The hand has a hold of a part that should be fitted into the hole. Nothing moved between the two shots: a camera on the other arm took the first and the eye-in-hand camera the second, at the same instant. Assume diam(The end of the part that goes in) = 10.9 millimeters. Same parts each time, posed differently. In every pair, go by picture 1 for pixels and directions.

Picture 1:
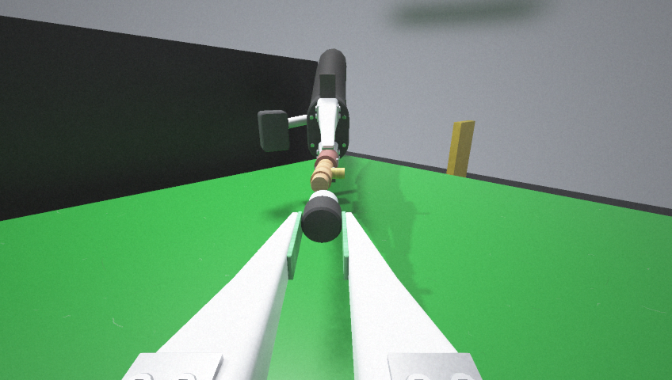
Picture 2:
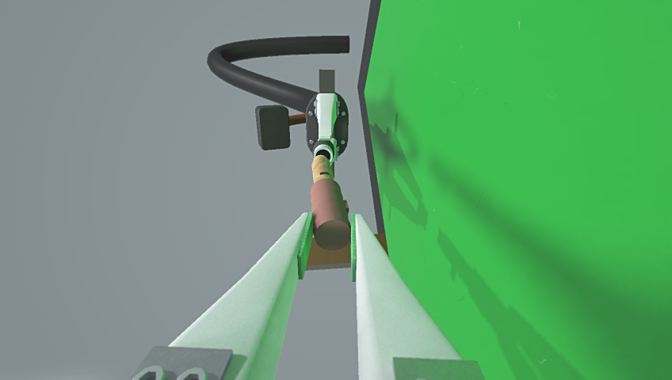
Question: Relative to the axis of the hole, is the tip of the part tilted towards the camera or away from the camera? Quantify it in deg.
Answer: 5° towards
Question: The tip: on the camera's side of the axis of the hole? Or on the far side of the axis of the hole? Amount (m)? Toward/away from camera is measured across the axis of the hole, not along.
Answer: 0.0006 m to the camera's side
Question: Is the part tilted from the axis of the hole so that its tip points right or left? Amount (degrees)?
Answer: 3° left

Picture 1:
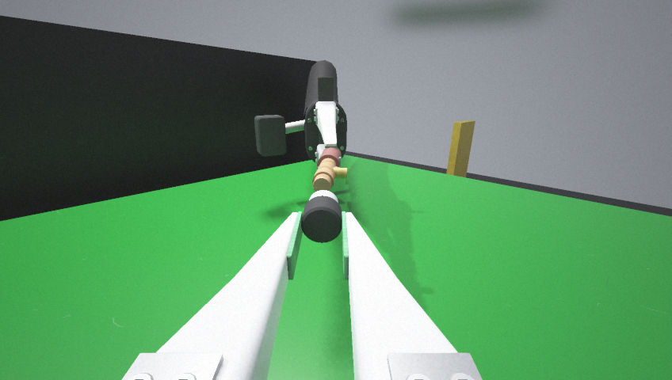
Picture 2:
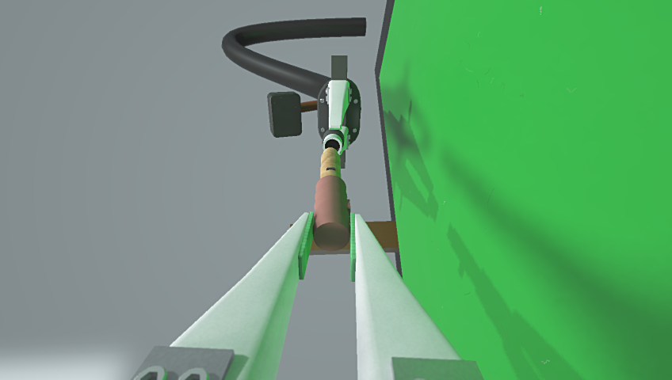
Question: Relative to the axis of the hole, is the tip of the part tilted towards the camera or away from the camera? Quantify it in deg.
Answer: 3° towards
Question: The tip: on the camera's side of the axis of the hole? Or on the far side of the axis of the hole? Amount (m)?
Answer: 0.0003 m to the far side
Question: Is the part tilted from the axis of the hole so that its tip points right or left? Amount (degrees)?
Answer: 4° left
